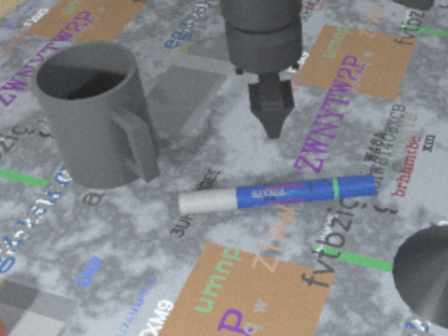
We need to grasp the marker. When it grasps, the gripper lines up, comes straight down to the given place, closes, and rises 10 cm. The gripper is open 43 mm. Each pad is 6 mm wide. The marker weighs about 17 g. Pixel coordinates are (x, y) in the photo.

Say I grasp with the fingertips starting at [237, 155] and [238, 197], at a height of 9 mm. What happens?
A finger hits the marker on the way in.
